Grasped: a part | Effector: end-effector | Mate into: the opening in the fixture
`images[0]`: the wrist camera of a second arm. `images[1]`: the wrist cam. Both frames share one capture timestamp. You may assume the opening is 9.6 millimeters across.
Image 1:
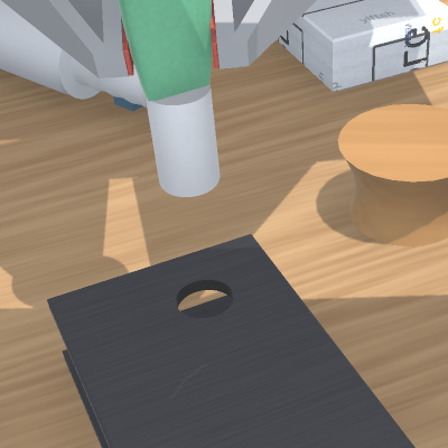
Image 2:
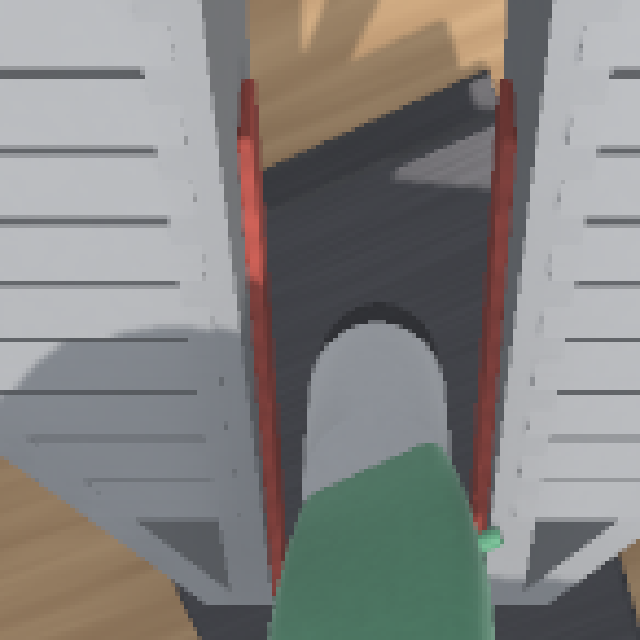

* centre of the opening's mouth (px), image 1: (204,298)
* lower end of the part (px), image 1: (190,180)
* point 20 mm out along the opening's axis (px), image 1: (191,197)
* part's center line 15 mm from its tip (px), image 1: (178,91)
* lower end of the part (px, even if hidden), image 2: (377,393)
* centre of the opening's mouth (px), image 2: (378,368)
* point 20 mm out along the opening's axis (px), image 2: (379,473)
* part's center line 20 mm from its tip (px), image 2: (377,522)
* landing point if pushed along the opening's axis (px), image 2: (376,297)
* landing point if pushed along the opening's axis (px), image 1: (203,278)

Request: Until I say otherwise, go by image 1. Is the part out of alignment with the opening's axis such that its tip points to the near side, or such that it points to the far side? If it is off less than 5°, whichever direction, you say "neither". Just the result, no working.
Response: neither

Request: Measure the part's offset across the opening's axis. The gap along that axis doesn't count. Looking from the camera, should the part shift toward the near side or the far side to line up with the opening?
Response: Near side
